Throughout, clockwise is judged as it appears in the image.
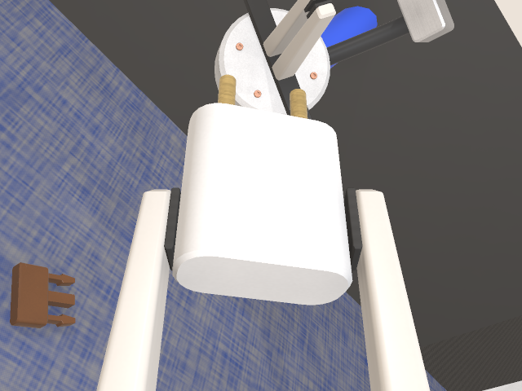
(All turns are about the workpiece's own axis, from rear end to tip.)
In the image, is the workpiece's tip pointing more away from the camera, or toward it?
Away

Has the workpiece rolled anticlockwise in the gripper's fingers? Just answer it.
No
